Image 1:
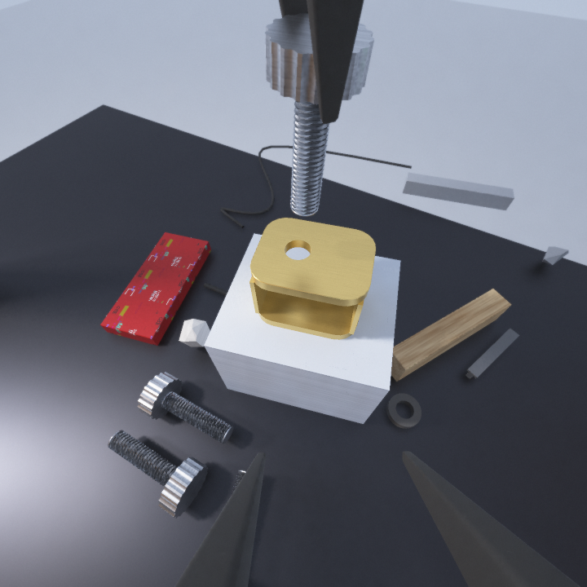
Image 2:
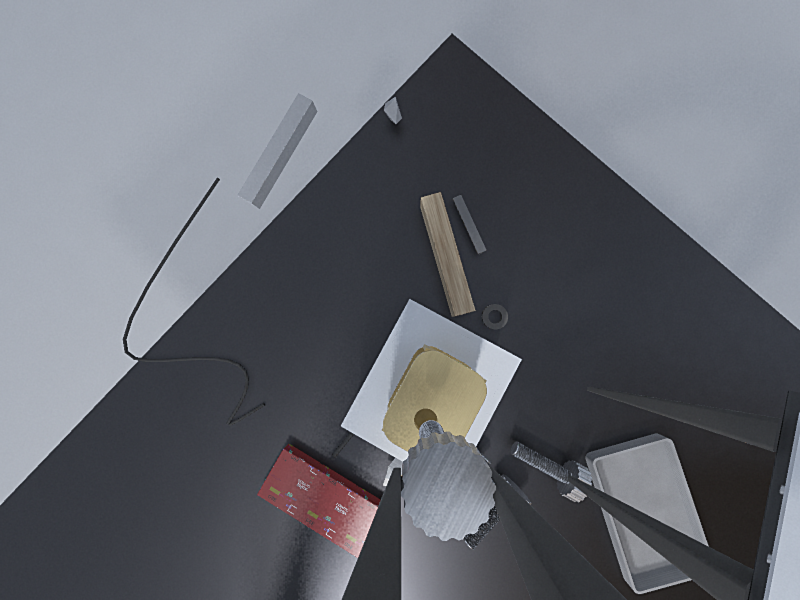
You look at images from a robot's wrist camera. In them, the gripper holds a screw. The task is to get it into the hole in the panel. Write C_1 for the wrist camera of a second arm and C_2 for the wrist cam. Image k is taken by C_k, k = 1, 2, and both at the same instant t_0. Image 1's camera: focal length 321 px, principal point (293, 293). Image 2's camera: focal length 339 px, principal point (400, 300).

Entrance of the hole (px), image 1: (297, 249)
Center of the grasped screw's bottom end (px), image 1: (304, 207)
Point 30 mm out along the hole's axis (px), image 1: (298, 214)
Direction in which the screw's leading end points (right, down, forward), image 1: [-0.04, 0.54, 0.84]
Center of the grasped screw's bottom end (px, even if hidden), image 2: (431, 432)
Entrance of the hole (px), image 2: (425, 420)
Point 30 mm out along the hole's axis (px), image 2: (427, 433)
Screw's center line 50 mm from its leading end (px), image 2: (440, 462)
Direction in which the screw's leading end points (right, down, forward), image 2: [0.00, 0.09, 1.00]
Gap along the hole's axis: 36.3 mm
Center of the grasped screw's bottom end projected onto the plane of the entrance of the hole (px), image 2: (428, 416)
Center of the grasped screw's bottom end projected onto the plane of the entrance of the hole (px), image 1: (303, 251)
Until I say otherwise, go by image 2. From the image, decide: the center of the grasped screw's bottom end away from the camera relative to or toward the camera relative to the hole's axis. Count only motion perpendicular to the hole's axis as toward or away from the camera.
Toward
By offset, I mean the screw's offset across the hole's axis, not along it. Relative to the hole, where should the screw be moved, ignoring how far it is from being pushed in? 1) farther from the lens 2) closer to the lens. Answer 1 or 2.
1
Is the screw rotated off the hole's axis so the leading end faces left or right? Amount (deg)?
Left, 2°
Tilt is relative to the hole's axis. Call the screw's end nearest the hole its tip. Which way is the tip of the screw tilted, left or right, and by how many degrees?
Left, 2 degrees
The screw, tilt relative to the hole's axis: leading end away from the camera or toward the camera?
Away
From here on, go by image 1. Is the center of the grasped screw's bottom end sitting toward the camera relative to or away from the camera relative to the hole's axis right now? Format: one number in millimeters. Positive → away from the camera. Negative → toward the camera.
-1.1
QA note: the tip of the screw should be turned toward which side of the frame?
Right
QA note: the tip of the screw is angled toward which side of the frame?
Left
